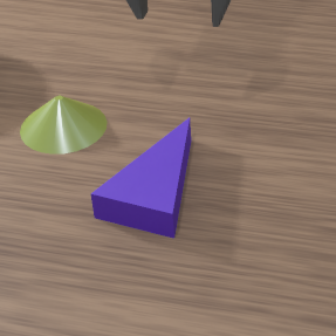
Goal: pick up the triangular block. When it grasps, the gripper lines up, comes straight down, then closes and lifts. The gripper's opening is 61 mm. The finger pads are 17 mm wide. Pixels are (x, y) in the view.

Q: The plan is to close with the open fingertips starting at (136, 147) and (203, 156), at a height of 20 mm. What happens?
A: It's held firmly, and lifts cleanly.
